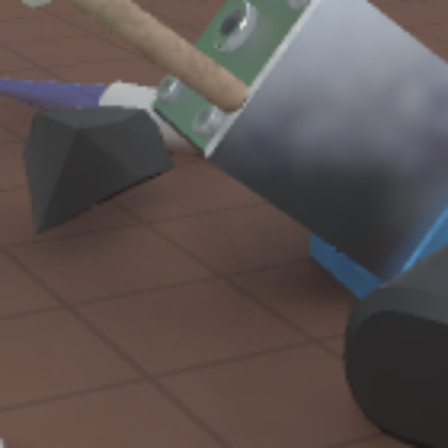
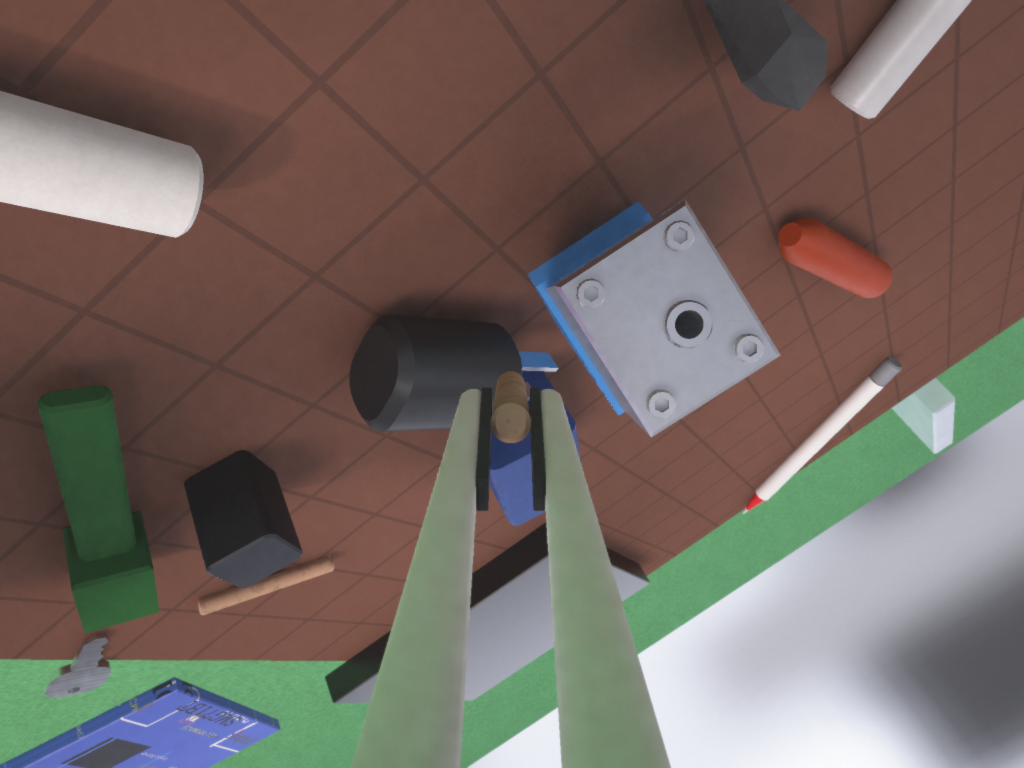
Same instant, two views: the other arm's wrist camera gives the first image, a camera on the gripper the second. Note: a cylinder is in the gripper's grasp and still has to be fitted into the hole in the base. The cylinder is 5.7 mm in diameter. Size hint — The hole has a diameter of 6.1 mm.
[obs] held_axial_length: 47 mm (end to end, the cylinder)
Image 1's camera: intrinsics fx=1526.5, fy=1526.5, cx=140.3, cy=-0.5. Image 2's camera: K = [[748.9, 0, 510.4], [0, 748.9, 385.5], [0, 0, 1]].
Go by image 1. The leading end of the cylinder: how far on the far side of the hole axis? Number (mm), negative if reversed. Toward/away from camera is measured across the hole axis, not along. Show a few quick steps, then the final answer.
Image 1: tip at (239, 101), hole at (229, 23)
Image 2: tip at (510, 385), hole at (689, 324)
Let g be the gap along the axis, d the offset away from image 1's camera, and s the offset downward in image 1
s ≈ 10.0 mm
In image 1 it looks -8.7 mm out along the axis: 0.92 g + 0.4 d - 0.01 s = -8.7
In image 2 it looks 17.3 mm across the axis (down is positive): -0.65 d - 0.76 s = 17.3
Solving: g = 7.3 mm, d = -38.3 mm
Answer: -38.3

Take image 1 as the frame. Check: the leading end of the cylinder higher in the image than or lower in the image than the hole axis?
lower

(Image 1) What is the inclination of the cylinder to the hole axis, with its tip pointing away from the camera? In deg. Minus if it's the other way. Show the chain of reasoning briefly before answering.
Tip at (239, 101)
20 mm back along its center line: (145, 34)
If it were straight, that would be at (145, 34)
The difference has a component of 0.0 px away from the camera
At about 2.33 px/mm, that's 0.0 / 2.33 = 0.0 mm
Its tail end leans asin(0.0 / 20) = 0° that way
Answer: 0
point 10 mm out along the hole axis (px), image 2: (701, 326)
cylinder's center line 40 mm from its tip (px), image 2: (510, 415)
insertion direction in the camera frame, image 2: [0.00, -0.12, 0.99]
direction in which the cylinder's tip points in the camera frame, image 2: [0.00, -0.12, 0.99]
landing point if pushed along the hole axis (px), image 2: (510, 381)
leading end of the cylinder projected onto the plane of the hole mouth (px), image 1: (272, 125)

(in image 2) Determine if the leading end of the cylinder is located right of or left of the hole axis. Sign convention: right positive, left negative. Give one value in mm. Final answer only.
-37.5

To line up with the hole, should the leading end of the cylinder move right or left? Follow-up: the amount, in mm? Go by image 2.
right, 37.5 mm
